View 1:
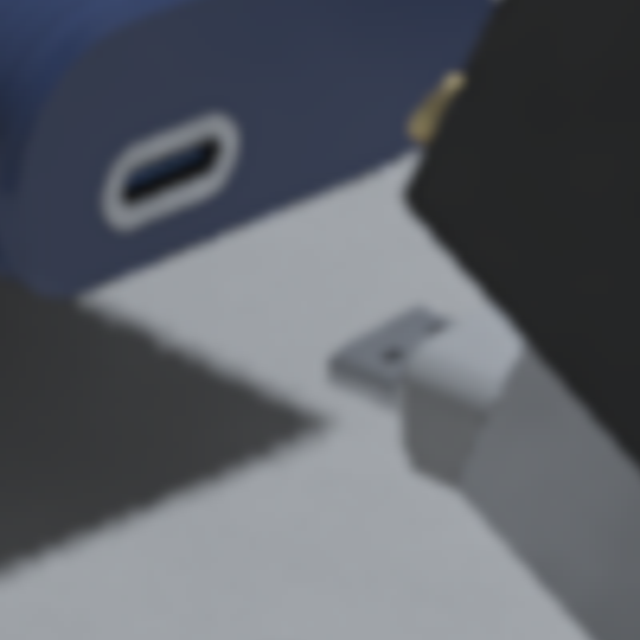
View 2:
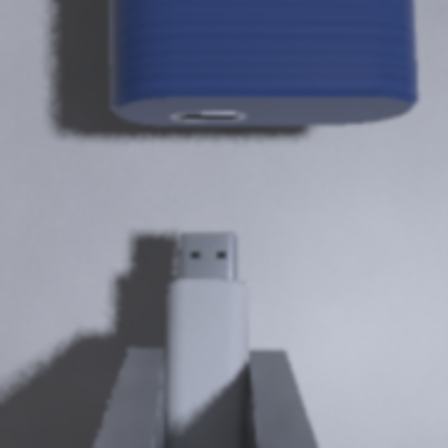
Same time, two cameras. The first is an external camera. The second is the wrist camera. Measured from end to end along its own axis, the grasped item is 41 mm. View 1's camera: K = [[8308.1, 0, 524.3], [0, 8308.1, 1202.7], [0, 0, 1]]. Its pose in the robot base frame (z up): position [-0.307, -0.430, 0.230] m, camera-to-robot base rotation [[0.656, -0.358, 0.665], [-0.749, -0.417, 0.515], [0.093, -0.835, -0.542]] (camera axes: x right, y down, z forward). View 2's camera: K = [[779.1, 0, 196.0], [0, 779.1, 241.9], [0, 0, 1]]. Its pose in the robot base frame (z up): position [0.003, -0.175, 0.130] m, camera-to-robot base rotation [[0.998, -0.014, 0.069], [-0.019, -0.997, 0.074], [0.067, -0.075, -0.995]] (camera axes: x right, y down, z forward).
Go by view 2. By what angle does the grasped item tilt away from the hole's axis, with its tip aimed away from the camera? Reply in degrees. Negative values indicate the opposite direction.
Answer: +5

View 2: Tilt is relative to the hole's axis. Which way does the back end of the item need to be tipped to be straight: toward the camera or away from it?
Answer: The back end needs to be tipped away from the camera.

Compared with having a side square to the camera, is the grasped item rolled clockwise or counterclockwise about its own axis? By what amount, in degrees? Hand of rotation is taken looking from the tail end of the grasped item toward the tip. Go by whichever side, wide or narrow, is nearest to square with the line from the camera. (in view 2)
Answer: Counterclockwise, 2 degrees

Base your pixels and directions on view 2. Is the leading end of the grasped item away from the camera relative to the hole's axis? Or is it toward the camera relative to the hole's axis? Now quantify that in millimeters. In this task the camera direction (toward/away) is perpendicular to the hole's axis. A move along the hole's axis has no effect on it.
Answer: Away, 5 mm

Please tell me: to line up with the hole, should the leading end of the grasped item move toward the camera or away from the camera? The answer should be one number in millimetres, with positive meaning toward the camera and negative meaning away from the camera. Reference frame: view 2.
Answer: +5

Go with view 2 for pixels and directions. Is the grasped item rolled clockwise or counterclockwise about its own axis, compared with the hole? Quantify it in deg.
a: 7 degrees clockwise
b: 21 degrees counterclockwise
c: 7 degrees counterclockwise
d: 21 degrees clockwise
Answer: c

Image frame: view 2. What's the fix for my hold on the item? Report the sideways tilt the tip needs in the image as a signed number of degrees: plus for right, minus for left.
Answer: -2°

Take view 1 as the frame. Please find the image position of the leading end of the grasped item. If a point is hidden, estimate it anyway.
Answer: [374, 345]

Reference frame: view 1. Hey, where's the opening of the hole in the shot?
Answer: [170, 171]

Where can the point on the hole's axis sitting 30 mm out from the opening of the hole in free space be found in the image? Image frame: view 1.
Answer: [571, 365]

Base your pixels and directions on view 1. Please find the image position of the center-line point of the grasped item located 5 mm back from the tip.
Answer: [438, 372]

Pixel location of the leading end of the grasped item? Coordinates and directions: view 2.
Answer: [209, 233]

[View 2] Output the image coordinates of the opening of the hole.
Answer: [208, 116]

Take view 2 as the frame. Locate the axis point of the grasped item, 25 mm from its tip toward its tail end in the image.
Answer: [206, 411]

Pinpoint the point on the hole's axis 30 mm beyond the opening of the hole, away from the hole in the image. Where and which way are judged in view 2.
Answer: [213, 333]

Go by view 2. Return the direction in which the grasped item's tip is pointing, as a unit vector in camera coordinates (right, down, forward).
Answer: [0.02, -0.99, 0.16]

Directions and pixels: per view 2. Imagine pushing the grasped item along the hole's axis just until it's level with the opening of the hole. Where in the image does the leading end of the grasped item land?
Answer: [206, 124]

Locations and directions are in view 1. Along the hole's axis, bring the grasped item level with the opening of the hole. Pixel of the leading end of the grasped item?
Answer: [166, 242]
